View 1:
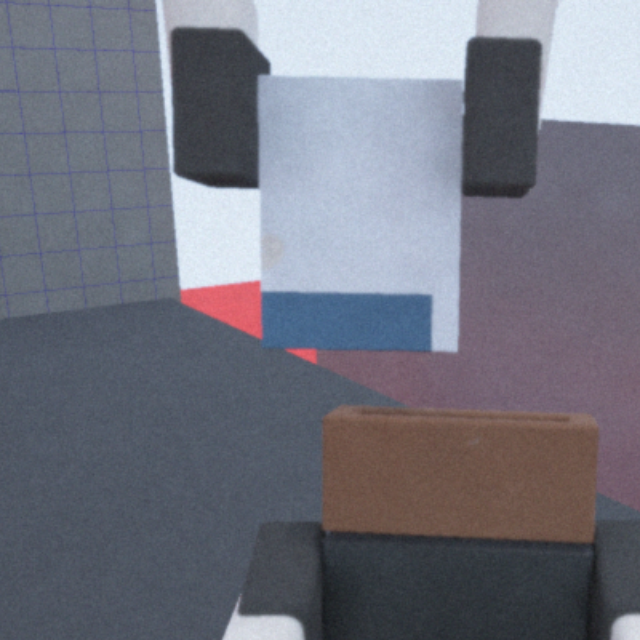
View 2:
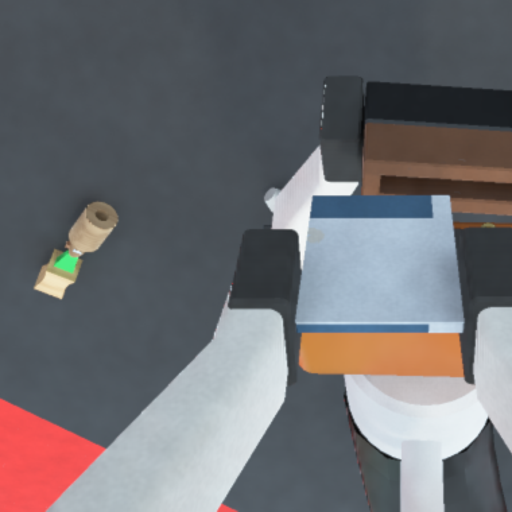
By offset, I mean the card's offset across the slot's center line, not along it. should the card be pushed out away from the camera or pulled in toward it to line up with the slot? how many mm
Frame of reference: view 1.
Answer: pulled in toward the camera, 3.6 mm
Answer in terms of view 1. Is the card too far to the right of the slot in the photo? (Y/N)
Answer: N
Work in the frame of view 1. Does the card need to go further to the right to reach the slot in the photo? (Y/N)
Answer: Y
